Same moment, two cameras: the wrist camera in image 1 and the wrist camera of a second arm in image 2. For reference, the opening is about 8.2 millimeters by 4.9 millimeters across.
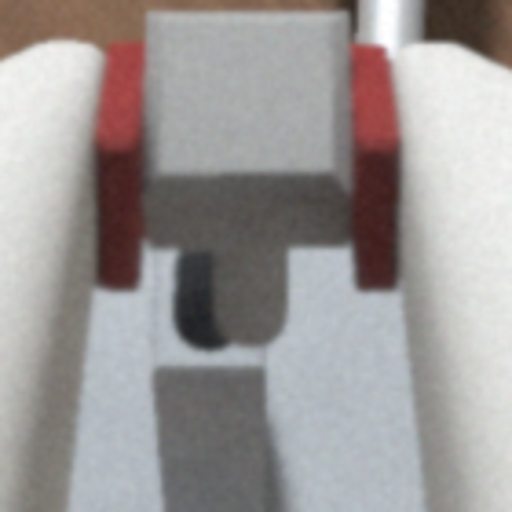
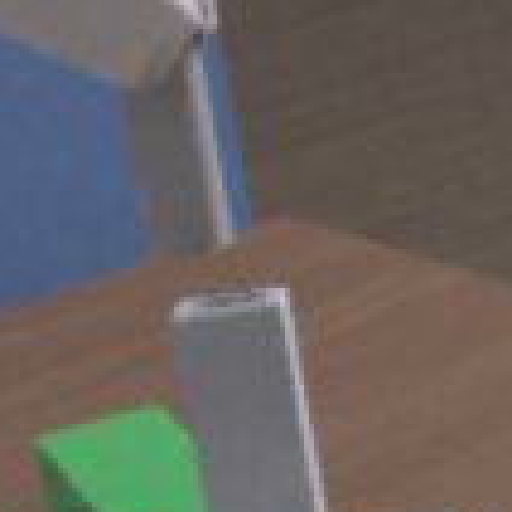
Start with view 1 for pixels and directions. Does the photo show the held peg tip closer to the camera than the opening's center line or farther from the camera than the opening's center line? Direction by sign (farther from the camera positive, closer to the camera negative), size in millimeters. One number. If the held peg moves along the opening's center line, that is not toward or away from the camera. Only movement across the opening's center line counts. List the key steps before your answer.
View 1: leading end at (251,291), opening at (209,293)
View 2: leading end at (192,251), opening at (227,301)
Let g be the gap along the axis, d the offset away from view 1's camera, and s the offset to the right in view 1
s ≈ 2.7 mm
In view 1 it looks 0.1 mm out along the axis: 0.38 g + 0.93 d - 0.02 s = 0.1
In view 2 it looks 5.2 mm out along the axis: 0.98 g - 0.02 d - 0.18 s = 5.2
Solving: g = 5.8 mm, d = -2.2 mm
Answer: -2.2
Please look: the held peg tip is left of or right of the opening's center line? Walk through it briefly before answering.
Leading end at (251,291), opening at (209,293)
Gap along the axis ≈ 5.7 mm
Pushed straight in, it lands at (251,324)
Its miss has a component of 41.1 px right
Scale that way ≈ 15.21 px/mm
Offset = 41.1 / 15.21 = 2.7 mm
Answer: right
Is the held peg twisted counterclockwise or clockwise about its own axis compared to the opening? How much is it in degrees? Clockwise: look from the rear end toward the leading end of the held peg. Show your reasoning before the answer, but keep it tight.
Across its leading end, its midline runs from (214,291) to (287,291)
Matched to the opening, that would run from (214,291) to (287,291)
So it's rolled about 0°
Answer: 0°
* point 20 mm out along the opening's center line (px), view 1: (205,166)
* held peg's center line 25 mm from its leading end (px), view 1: (247,120)
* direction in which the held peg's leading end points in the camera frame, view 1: [-0.01, 0.44, 0.90]
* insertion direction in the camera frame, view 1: [-0.02, 0.44, 0.90]
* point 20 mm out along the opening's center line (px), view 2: (189,93)
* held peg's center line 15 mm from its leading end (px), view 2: (163,92)
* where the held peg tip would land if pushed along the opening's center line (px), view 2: (203,310)
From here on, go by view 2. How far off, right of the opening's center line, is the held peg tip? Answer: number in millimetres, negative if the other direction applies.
-2.5
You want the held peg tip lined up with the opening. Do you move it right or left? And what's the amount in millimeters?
right, 2.5 mm
